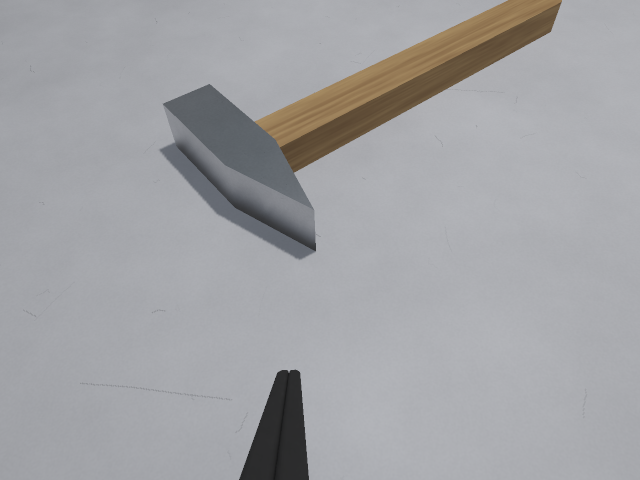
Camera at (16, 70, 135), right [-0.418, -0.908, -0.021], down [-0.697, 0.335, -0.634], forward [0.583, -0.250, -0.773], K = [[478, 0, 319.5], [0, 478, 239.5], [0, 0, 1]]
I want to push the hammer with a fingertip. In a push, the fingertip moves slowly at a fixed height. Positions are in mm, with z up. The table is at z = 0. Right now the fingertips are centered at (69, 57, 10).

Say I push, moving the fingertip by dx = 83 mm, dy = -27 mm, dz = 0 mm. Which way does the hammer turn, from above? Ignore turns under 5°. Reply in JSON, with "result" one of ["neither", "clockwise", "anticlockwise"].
{"result": "anticlockwise"}

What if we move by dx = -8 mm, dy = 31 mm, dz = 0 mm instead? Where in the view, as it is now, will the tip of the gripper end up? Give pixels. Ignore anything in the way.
(187, 457)

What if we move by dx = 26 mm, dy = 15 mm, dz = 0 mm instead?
(210, 322)

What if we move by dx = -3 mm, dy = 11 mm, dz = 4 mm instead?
(253, 399)

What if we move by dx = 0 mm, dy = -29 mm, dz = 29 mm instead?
(391, 279)

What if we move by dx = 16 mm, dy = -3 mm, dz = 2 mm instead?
(278, 321)

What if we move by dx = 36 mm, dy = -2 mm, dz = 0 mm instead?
(251, 277)
